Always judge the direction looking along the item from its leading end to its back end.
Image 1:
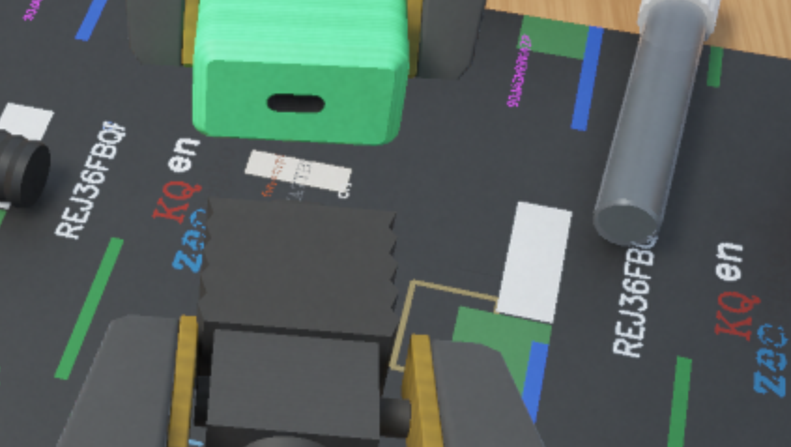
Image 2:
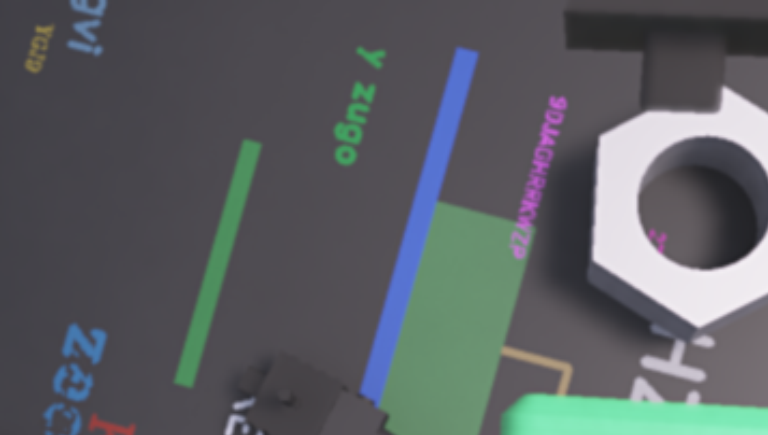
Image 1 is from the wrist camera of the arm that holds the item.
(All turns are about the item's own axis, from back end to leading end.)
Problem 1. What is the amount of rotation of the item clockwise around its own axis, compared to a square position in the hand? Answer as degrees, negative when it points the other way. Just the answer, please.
0
